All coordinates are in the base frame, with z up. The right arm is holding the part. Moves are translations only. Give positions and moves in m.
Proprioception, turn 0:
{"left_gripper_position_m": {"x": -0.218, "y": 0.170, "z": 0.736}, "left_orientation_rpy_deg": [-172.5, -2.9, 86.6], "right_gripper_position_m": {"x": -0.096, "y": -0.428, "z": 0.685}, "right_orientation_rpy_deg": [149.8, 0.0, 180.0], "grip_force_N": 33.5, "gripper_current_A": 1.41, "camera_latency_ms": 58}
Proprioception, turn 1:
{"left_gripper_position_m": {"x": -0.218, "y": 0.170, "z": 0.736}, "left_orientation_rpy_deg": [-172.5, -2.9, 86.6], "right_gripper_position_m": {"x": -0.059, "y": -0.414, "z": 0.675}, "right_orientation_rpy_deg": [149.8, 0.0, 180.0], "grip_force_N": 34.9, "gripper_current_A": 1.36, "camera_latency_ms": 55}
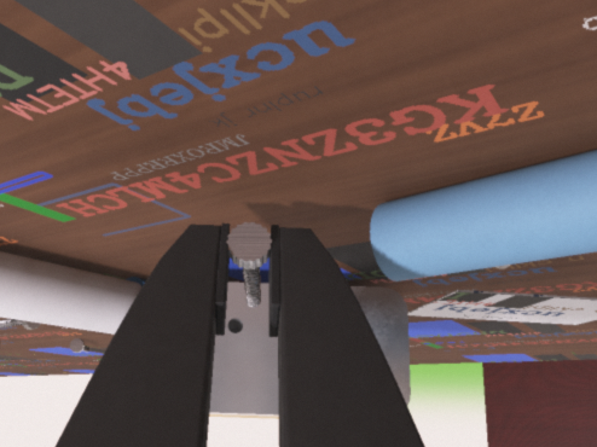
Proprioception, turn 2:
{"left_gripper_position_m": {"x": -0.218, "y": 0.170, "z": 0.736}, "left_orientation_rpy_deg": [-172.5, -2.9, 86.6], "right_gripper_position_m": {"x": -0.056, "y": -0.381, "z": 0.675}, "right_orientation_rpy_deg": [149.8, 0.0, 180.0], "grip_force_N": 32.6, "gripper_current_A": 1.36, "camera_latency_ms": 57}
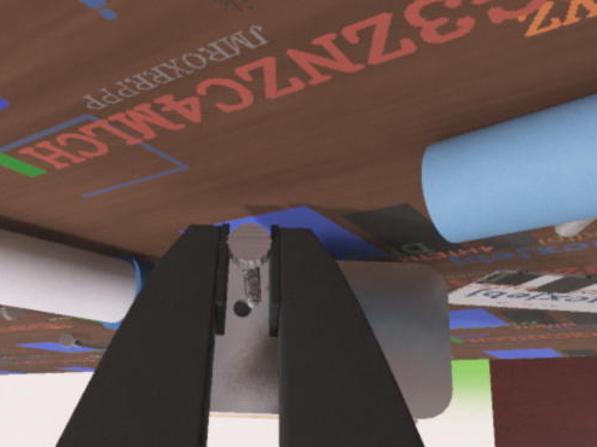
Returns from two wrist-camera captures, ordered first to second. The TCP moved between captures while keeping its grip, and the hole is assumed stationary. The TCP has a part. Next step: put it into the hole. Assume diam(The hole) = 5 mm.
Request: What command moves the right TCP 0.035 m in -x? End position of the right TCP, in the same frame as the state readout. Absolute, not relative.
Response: {"x": -0.091, "y": -0.381, "z": 0.675}
